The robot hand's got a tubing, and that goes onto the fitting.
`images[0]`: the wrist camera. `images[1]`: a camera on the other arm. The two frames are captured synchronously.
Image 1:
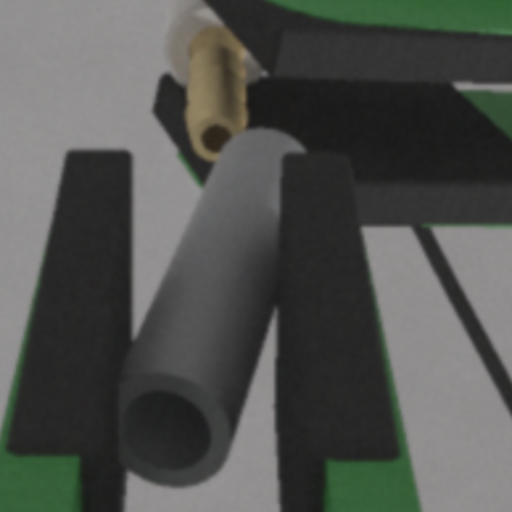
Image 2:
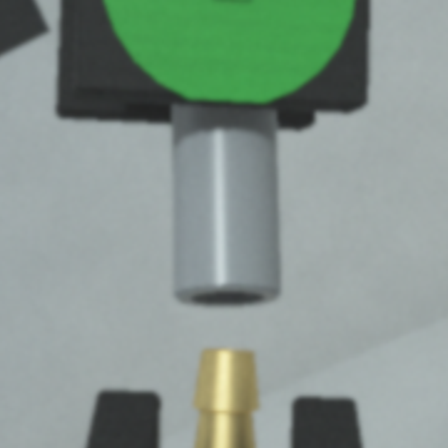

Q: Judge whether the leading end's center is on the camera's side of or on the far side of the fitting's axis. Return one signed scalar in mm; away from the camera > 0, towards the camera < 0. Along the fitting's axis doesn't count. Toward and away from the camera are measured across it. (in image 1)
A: 1.3

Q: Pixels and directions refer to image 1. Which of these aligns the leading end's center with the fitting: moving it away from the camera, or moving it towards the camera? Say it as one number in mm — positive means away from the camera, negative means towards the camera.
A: -1.3

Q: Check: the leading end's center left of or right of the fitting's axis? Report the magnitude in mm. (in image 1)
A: Right, 4.4 mm

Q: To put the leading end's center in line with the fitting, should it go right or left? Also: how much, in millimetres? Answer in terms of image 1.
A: Left, 4.4 mm

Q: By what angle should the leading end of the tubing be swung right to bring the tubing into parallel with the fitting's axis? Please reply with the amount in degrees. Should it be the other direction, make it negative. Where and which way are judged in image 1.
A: -12

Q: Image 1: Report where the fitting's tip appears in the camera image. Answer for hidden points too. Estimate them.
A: (216, 138)

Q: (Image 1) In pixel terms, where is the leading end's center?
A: (266, 172)

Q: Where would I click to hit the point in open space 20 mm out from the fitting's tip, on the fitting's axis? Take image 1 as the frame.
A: (216, 252)

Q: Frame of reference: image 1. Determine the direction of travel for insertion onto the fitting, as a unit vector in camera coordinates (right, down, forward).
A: [0.01, -0.29, 0.96]

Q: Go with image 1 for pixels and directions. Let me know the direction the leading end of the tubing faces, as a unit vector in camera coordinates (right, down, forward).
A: [0.21, -0.28, 0.93]

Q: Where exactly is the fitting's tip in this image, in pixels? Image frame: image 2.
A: (228, 350)

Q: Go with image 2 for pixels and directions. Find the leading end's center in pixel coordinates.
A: (227, 298)

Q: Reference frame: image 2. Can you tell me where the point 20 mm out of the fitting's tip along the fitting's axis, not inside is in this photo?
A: (235, 113)

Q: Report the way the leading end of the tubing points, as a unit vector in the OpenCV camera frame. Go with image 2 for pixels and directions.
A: [0.02, 0.95, -0.30]

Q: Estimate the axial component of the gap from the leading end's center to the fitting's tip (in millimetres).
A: 4.4 mm

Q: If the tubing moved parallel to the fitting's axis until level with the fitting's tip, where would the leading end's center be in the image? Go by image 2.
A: (225, 353)

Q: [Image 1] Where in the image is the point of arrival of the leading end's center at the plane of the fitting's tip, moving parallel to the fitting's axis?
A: (264, 150)

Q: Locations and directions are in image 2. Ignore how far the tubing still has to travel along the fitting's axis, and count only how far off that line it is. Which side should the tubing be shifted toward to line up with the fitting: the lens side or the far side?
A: the far side

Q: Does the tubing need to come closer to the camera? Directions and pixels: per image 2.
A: No.
